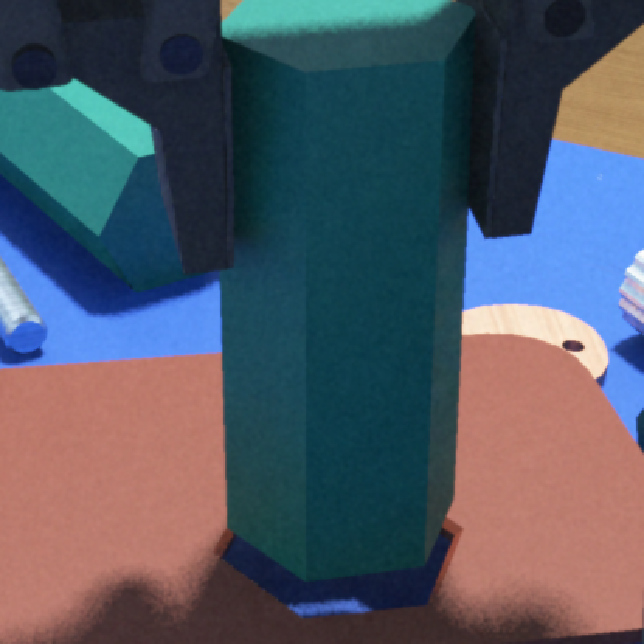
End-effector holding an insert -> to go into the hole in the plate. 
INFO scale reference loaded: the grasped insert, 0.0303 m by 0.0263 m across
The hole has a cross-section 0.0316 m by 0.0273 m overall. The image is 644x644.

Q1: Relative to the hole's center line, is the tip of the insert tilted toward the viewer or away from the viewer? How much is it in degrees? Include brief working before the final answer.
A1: If it were straight, the insert would be seen about 54° from end-on
It's seen about 54° from end-on
Its tail end leans 54 - 54 = 0°
Final answer: 0°
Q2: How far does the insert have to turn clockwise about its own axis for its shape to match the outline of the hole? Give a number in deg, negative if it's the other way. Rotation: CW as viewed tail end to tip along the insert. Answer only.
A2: -1
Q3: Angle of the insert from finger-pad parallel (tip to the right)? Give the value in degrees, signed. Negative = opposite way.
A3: -1
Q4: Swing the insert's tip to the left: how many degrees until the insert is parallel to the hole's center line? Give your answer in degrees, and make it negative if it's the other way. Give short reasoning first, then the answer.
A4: Tip at (341, 513)
50 mm back along its center line: (345, 163)
If it were straight, that would be at (371, 166)
The difference has a component of 26.6 px to the left
At about 8.64 px/mm, that's 26.6 / 8.64 = 3.1 mm
Its tail end leans asin(3.1 / 50) = 4° that way, so its tip points to the right
Final answer: +4
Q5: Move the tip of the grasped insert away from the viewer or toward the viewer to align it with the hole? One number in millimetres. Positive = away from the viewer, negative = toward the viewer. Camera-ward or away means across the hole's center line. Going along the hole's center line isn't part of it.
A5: -1.2
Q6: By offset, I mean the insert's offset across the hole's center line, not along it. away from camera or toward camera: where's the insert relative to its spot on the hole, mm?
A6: away from camera, 1.2 mm
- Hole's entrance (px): (339, 540)
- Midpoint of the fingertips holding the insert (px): (343, 212)
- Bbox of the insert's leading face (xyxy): [231, 452, 450, 579]
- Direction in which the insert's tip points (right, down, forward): [0.01, 0.84, 0.54]
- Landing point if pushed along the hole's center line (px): (339, 534)
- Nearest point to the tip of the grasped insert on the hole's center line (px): (341, 519)
